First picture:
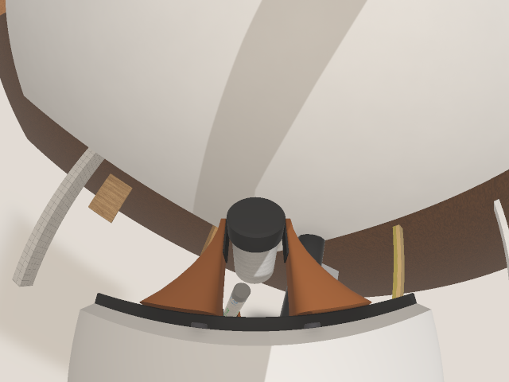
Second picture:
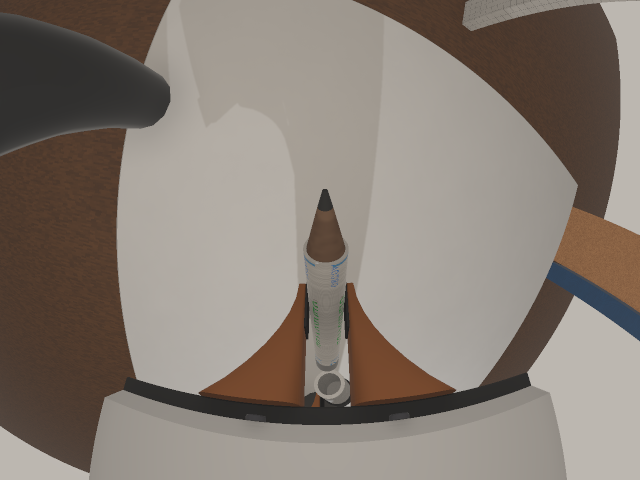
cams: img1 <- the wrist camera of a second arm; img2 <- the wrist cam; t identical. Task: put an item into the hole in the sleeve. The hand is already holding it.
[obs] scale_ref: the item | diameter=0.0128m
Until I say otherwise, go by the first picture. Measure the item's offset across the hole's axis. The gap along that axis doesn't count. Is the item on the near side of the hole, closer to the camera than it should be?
No
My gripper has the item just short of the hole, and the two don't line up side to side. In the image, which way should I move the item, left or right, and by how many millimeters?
Right, 7.6 mm
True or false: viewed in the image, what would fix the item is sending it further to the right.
True
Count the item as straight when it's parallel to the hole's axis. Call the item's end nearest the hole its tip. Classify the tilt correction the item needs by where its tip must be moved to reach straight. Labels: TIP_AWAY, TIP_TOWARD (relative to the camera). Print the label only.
TIP_AWAY
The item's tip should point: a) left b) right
a
